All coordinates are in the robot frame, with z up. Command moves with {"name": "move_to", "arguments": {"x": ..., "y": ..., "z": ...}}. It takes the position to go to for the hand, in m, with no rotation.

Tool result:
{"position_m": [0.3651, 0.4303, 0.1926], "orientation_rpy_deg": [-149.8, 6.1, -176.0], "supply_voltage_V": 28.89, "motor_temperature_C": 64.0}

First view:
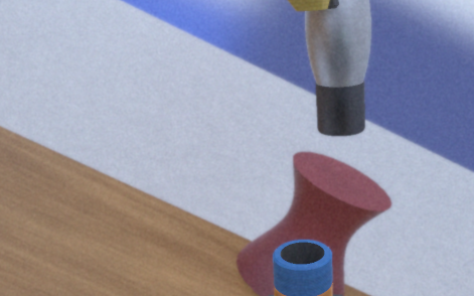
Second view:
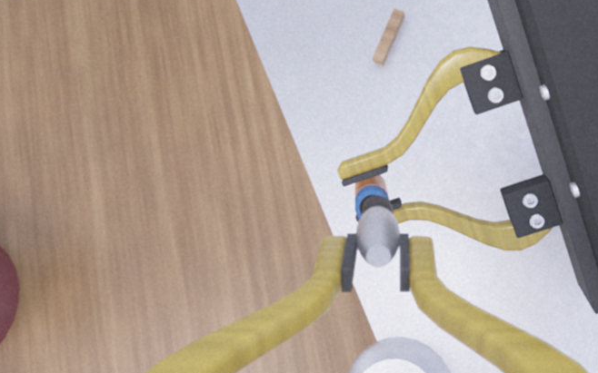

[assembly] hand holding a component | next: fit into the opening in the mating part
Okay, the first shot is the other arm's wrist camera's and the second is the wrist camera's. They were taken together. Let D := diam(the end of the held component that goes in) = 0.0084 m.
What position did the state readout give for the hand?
[0.3651, 0.4303, 0.1926]
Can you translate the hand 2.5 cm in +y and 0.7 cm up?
{"name": "move_to", "arguments": {"x": 0.3651, "y": 0.4553, "z": 0.1996}}
